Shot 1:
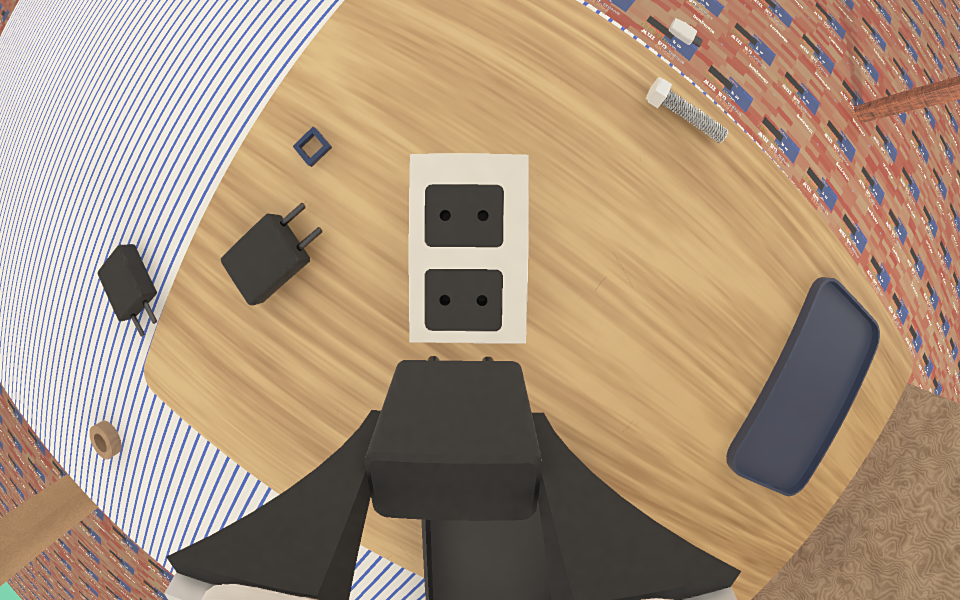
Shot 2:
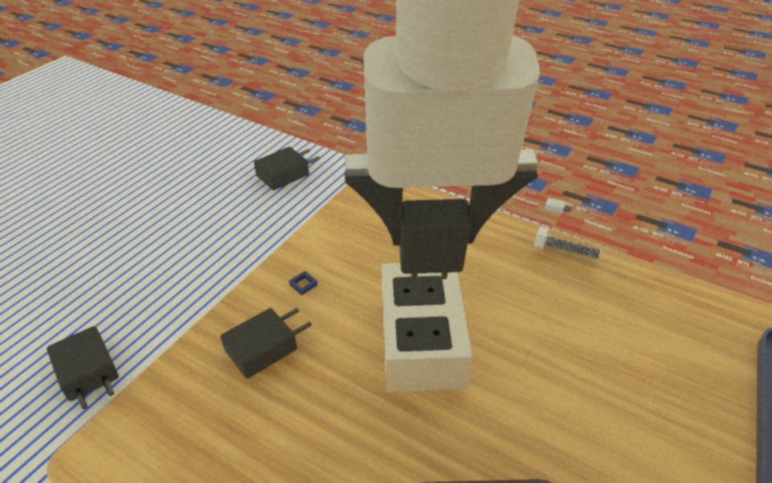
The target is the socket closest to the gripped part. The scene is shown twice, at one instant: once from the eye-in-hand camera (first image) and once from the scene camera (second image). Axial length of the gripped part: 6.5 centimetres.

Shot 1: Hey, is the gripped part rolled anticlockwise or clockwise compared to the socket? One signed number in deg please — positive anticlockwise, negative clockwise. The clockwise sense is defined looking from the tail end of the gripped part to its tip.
0.0
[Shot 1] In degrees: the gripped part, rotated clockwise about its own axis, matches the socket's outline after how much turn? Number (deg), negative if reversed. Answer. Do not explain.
0.0
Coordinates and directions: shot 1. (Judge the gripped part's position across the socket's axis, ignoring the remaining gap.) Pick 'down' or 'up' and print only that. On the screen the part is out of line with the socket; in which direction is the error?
down
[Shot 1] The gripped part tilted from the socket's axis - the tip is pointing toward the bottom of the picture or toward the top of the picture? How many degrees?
Up, 11.0 degrees
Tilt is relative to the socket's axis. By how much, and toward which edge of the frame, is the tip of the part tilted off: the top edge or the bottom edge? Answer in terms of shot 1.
11.0° toward the top edge
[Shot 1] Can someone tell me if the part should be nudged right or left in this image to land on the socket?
It should be nudged left.
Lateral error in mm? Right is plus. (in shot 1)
1.0 mm
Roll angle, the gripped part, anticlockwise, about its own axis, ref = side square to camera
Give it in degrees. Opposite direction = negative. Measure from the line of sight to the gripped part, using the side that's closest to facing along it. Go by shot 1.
3.2
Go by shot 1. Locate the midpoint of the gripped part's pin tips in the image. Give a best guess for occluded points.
(460, 361)
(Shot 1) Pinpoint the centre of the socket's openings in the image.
(463, 300)
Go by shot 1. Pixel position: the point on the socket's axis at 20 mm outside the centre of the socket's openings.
(462, 306)
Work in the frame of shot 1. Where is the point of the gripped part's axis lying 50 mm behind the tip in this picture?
(455, 451)
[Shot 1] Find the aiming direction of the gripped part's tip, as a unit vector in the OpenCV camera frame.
[0.00, -0.33, 0.95]
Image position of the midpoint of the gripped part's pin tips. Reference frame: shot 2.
(429, 277)
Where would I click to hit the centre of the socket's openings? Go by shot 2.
(423, 333)
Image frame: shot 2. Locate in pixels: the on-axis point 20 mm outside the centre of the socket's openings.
(423, 315)
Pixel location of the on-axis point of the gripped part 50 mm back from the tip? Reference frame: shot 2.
(434, 228)
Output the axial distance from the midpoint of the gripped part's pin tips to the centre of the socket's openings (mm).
69.4 mm
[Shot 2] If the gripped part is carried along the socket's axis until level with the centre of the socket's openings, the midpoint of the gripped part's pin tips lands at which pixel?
(426, 346)
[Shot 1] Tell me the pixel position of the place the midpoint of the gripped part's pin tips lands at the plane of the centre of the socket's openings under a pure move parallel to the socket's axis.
(465, 323)
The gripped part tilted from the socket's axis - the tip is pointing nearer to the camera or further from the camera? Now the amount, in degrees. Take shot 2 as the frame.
Further, 10.9 degrees
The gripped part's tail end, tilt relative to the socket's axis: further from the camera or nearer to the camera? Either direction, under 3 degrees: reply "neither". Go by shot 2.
Nearer
